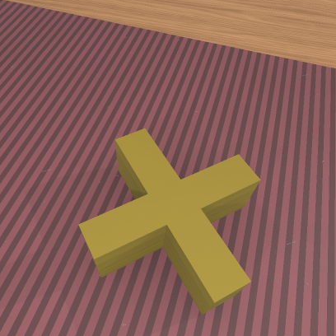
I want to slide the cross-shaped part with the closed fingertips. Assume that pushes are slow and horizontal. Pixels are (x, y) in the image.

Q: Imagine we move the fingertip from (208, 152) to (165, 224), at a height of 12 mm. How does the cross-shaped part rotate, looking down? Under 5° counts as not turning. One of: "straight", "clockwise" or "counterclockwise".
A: straight
